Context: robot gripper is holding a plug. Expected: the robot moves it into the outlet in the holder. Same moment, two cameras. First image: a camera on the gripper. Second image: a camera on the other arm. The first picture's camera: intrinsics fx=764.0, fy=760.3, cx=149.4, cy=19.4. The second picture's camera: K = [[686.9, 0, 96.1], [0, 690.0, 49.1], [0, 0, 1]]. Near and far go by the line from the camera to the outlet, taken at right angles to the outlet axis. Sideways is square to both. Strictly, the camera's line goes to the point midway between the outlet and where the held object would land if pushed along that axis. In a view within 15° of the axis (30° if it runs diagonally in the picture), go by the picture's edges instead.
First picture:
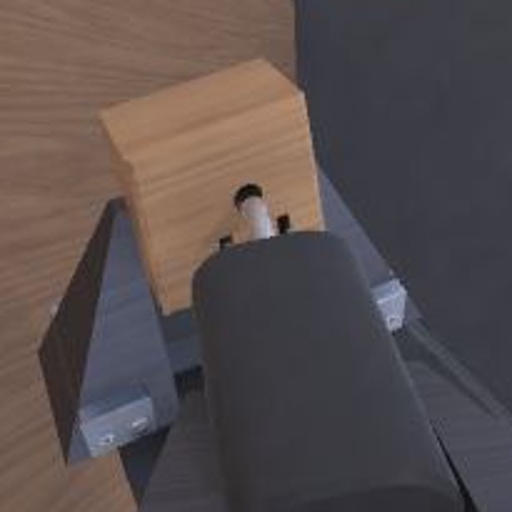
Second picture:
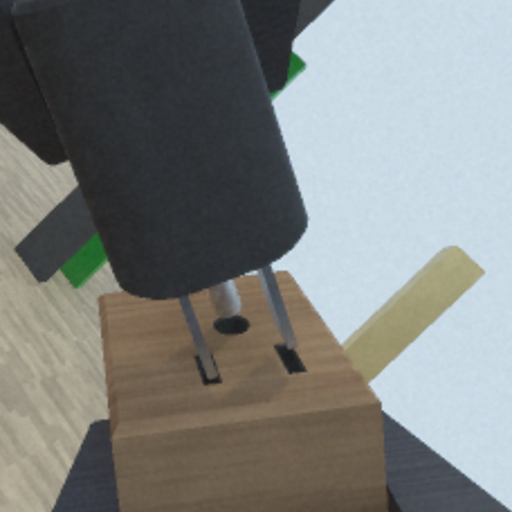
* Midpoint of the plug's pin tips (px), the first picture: (257, 227)
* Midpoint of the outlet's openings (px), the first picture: (252, 221)
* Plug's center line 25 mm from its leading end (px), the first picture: (285, 327)
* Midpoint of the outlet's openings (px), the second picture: (240, 344)
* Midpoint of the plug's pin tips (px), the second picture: (238, 331)
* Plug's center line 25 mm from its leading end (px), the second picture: (189, 194)
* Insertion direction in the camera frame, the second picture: [0.11, 0.98, 0.14]
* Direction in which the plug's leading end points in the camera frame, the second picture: [0.34, 0.92, 0.21]
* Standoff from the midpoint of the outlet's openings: 2.2 mm
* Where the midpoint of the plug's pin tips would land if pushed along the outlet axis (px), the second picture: (239, 344)
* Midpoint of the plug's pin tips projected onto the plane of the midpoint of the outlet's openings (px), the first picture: (252, 221)
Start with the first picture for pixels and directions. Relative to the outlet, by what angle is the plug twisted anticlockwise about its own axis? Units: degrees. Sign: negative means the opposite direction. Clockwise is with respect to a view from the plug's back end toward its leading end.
+1
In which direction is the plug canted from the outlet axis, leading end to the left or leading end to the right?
Right
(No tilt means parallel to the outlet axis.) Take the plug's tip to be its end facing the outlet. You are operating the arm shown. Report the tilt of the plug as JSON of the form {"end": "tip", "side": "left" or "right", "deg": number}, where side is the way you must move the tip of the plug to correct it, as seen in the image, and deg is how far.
{"end": "tip", "side": "left", "deg": 14}
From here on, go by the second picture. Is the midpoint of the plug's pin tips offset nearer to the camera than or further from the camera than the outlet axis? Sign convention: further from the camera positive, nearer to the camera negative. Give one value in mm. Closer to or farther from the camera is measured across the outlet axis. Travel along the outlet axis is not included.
-0.1
